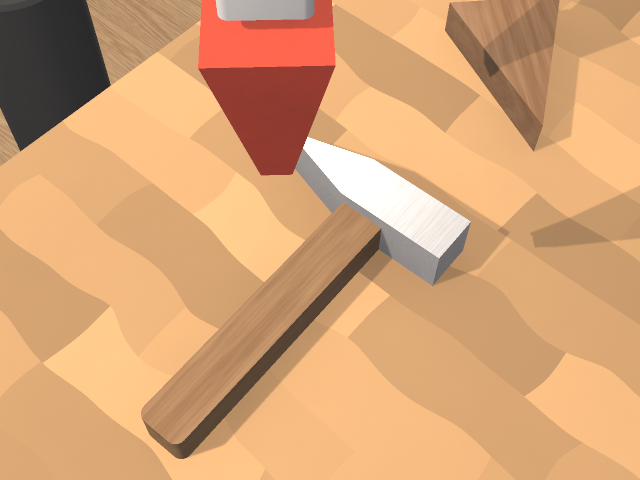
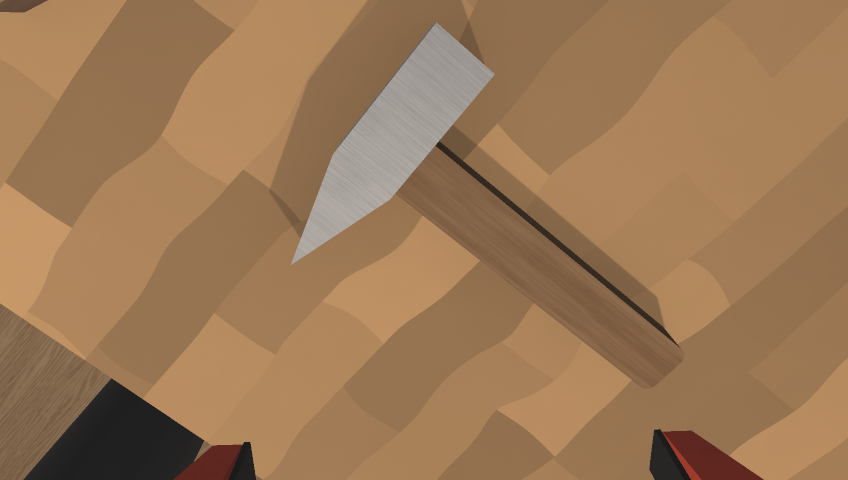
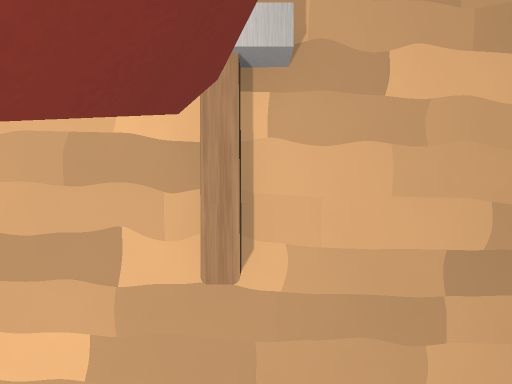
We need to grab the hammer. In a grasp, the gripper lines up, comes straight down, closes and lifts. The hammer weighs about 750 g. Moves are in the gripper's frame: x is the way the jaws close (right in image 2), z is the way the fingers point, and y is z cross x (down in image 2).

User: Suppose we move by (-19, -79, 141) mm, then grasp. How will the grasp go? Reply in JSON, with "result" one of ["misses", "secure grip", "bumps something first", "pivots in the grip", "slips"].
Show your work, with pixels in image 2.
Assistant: Open fingertips: (270, 86) and (503, 79)
Their height above the table: 14 mm
Way in: clear.
The fingers overlap it by 17 mm from their tips.
Width at the pads: 42 mm
Once gripped, the pads press on it about 20° from head-on.
Weight: about 750 g
Center of mass: (405, 147), 31 mm horizontally from the middle of where it's gripped
That's more twist than the pads can resist.
Answer: {"result": "pivots in the grip"}
